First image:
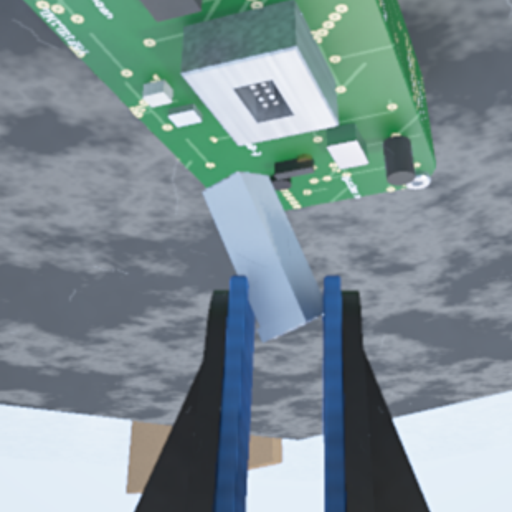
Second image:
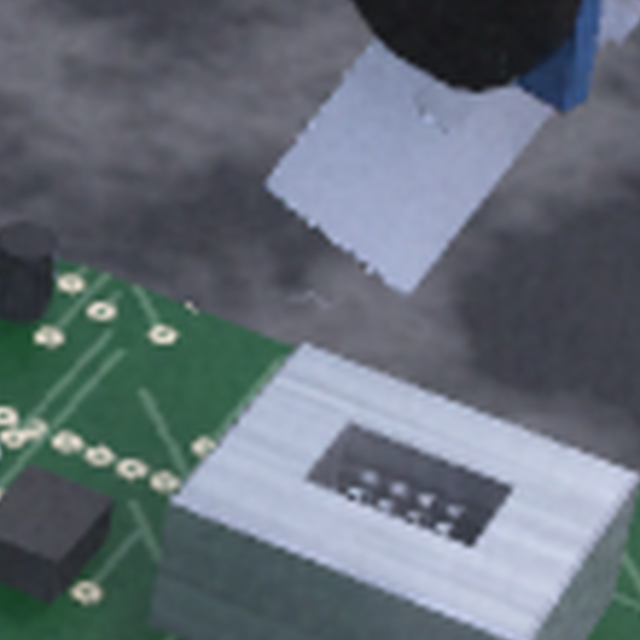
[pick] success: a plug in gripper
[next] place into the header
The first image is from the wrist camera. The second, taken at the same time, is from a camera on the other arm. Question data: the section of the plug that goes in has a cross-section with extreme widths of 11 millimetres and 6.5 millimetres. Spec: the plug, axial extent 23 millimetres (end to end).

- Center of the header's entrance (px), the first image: (264, 102)
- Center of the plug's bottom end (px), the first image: (235, 182)
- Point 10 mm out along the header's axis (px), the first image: (265, 152)
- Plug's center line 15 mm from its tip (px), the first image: (276, 273)
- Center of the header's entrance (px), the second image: (409, 483)
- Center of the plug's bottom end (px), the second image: (343, 227)
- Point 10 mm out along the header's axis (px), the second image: (434, 355)
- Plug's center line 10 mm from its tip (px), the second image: (437, 105)
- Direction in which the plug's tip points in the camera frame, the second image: [-0.57, 0.78, 0.25]
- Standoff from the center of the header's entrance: 18 mm
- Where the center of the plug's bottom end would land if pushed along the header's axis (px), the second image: (301, 465)
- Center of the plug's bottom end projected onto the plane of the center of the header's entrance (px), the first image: (237, 84)
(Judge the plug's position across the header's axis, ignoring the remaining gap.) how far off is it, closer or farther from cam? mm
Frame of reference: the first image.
closer, 5 mm
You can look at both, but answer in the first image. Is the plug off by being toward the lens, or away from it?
Toward the lens, 5 mm.
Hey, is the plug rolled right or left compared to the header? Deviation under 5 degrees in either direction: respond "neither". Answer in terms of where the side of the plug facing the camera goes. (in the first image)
Left
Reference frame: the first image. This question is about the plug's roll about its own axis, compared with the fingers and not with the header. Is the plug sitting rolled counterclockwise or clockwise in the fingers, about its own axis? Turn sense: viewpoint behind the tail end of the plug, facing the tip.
Counterclockwise
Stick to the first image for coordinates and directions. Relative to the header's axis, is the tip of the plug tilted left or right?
Left
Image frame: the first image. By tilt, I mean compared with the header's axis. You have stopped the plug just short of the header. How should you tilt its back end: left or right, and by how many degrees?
Left, 24°
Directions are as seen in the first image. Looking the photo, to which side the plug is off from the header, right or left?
Left
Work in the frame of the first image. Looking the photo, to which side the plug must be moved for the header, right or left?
Right
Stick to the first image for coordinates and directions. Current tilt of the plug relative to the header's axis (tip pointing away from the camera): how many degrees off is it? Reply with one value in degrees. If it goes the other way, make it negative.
-15
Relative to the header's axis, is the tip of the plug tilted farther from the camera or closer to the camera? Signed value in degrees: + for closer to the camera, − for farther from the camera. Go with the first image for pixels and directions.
15
